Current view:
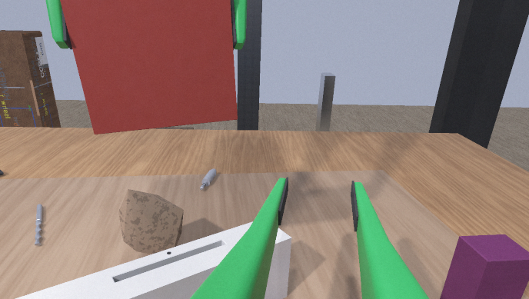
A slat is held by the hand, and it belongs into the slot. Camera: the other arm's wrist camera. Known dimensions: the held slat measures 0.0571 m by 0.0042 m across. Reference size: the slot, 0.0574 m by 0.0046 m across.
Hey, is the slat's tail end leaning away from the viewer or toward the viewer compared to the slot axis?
toward

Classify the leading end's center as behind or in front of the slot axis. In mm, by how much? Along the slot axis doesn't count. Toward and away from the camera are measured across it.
in front, 2 mm

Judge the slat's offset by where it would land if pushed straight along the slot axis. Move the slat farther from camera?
Yes

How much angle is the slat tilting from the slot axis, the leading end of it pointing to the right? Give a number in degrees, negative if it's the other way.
4

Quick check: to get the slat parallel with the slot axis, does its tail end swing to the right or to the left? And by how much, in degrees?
right, 4 degrees

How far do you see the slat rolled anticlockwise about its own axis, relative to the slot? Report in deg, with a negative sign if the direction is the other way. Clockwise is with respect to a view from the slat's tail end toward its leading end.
-22

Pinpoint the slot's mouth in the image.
[173, 258]

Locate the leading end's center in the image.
[168, 125]

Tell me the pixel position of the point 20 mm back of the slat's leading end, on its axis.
[160, 75]

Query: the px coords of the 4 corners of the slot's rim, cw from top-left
[112, 276], [221, 239], [226, 243], [114, 282]

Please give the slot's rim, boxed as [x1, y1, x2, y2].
[112, 239, 226, 282]

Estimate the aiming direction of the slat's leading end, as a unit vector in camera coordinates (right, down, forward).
[0.05, 0.89, 0.46]

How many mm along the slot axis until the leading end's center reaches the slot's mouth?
68 mm

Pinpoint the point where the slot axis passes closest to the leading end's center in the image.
[162, 124]

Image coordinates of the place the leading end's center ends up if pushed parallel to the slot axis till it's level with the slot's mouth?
[178, 261]

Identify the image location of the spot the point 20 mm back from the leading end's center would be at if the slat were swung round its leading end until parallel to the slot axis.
[164, 75]

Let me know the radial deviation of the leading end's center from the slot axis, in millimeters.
3 mm
